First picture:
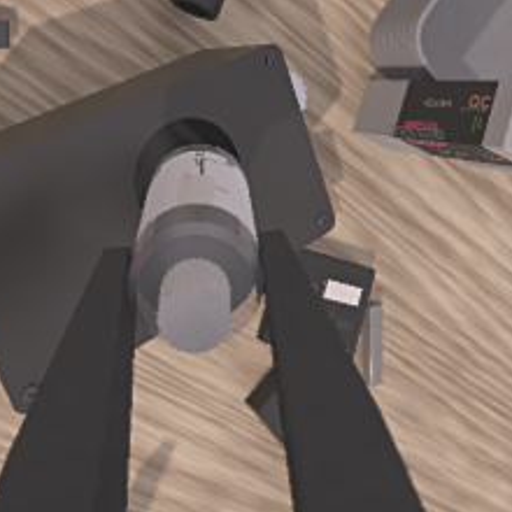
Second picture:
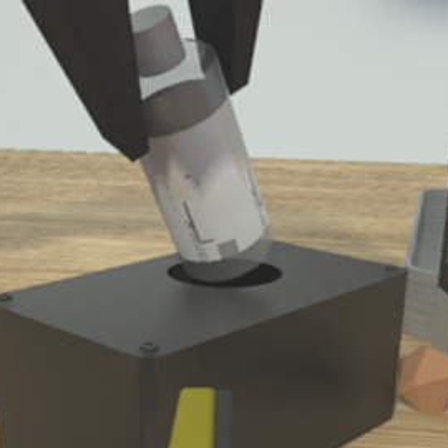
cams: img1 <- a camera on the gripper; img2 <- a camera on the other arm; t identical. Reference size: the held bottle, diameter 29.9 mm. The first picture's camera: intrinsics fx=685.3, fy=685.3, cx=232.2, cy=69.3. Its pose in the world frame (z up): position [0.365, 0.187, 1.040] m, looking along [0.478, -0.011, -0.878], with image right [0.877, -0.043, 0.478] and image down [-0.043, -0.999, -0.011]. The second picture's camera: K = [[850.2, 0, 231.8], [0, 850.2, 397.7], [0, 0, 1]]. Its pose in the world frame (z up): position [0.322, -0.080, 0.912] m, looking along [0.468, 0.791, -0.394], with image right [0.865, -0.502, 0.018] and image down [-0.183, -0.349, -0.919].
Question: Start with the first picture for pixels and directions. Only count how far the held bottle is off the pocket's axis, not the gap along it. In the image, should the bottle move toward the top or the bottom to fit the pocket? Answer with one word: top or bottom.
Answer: top
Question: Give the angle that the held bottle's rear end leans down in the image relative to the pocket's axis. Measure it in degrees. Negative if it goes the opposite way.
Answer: 19
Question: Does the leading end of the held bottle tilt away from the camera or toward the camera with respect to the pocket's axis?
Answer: away
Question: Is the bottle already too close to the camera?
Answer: No
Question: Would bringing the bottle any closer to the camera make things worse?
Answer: No
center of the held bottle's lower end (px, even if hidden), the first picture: (198, 188)
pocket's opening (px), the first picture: (189, 176)
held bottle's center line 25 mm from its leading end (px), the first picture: (197, 220)
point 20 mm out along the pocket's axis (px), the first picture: (218, 185)
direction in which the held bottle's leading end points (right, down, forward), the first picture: [-0.04, -0.17, 0.98]
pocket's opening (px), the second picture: (224, 272)
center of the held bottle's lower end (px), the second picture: (229, 254)
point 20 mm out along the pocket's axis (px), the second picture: (225, 209)
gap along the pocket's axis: 6.3 mm
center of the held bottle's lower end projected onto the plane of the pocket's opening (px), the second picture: (229, 274)
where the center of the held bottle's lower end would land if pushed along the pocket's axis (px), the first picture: (190, 185)
